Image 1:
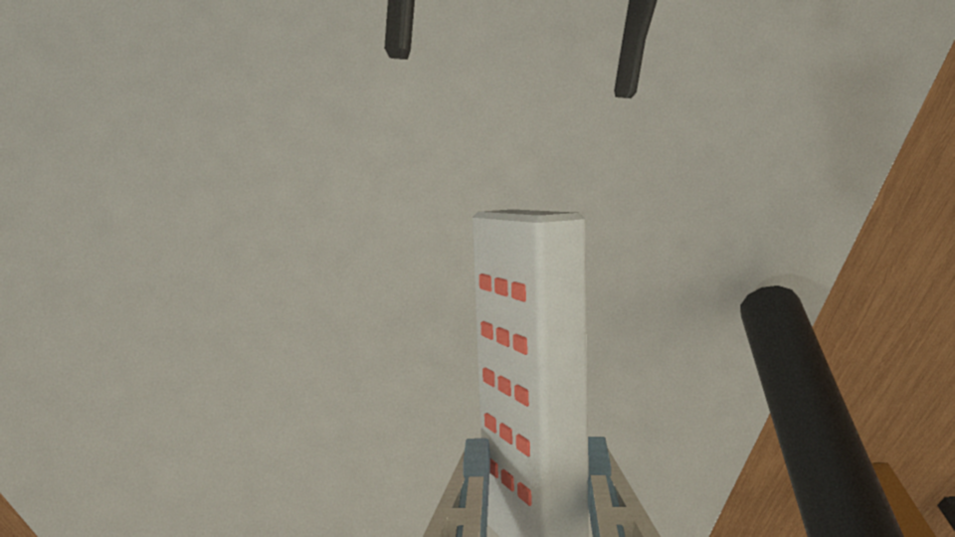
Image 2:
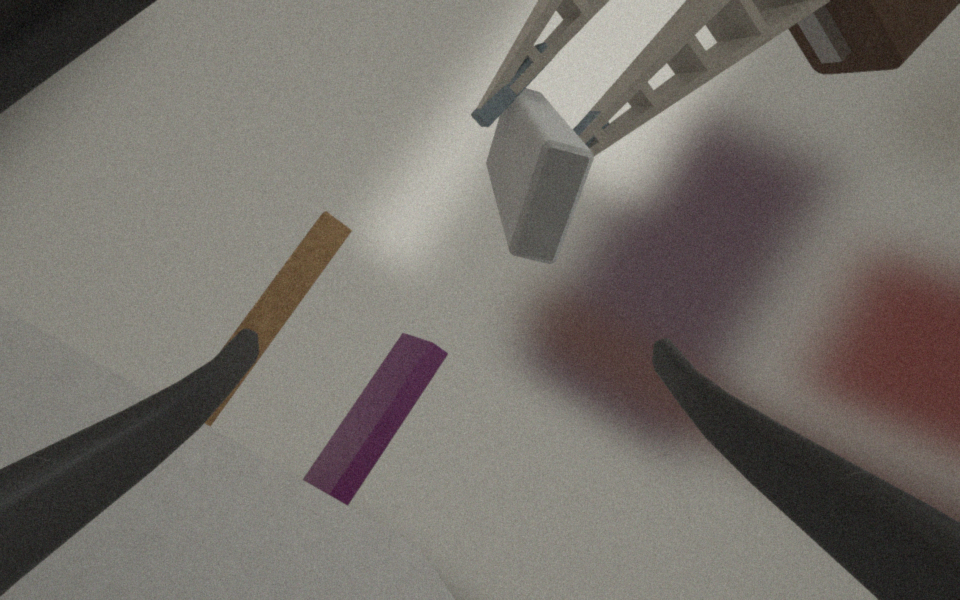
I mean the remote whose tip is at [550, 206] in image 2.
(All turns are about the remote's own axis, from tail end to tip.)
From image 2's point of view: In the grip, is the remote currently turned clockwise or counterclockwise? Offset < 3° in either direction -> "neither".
Counterclockwise
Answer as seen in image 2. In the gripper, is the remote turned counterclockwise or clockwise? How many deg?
32° counterclockwise
